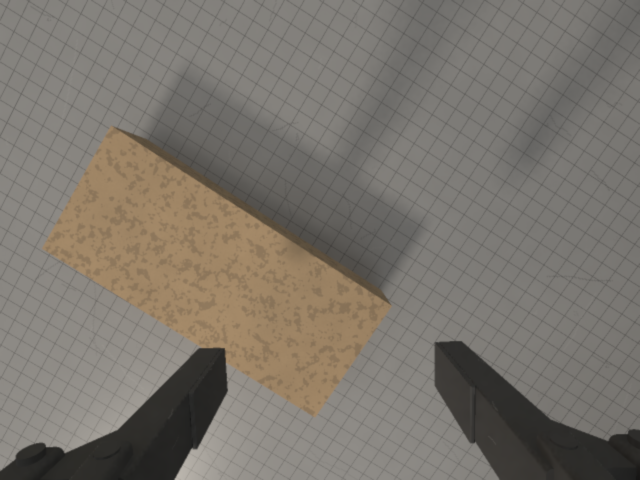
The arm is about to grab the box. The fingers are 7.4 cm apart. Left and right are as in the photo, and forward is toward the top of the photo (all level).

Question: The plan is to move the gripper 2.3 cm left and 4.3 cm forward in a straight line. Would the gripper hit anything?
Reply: No.
